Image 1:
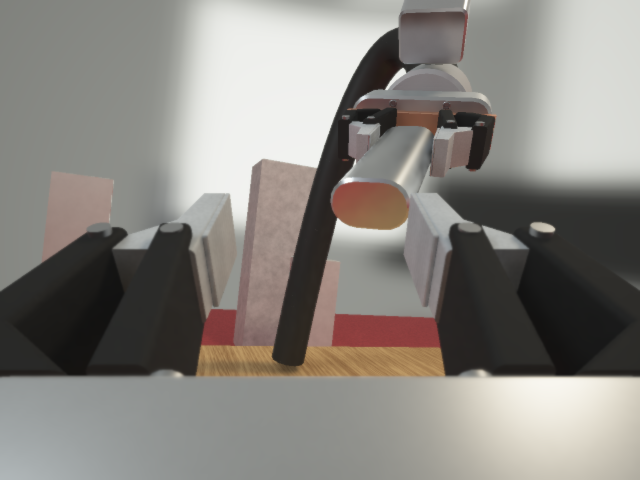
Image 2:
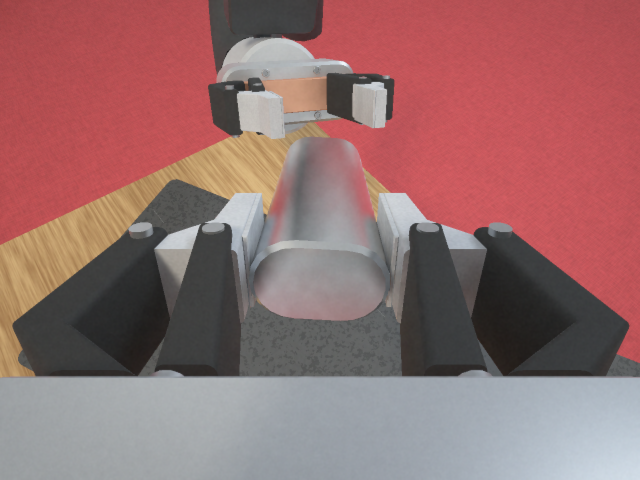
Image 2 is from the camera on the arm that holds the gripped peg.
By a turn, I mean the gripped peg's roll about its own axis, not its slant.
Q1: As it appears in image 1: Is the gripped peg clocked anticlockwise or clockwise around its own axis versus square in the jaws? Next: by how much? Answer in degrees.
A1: 3 deg anticlockwise
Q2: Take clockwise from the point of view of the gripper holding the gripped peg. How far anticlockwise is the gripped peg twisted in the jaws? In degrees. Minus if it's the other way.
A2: -3
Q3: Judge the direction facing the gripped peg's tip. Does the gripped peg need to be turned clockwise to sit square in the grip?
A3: yes
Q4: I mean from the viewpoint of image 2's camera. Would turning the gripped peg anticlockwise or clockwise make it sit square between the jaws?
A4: anticlockwise
